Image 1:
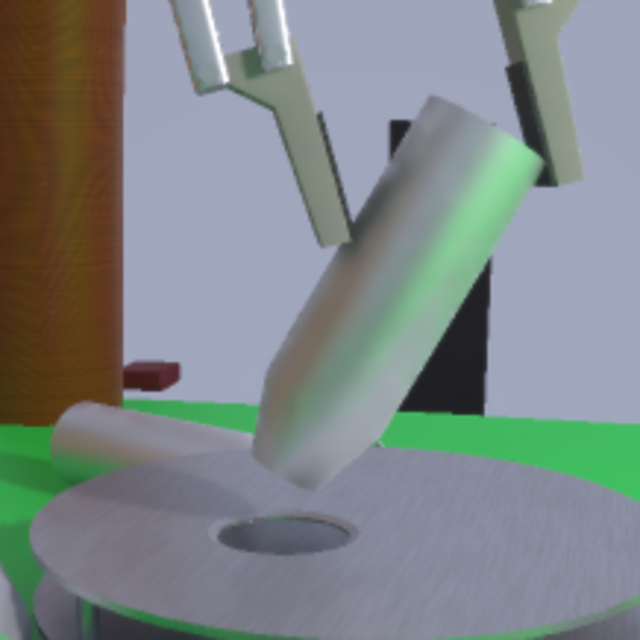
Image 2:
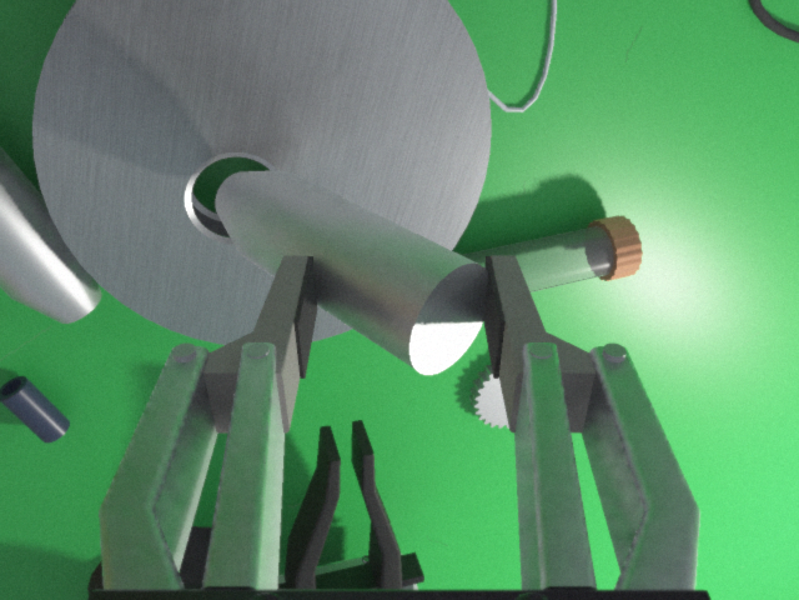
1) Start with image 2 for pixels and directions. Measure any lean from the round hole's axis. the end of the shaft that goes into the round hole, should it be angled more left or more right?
right
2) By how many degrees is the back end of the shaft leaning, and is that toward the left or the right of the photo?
28.8°, toward the right.
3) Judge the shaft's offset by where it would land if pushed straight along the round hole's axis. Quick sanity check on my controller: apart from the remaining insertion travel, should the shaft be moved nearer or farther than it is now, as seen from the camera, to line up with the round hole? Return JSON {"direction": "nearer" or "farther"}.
{"direction": "farther"}
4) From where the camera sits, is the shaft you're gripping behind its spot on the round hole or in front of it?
In front
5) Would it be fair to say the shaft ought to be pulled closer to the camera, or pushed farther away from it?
pushed
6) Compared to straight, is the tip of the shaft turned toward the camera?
Yes
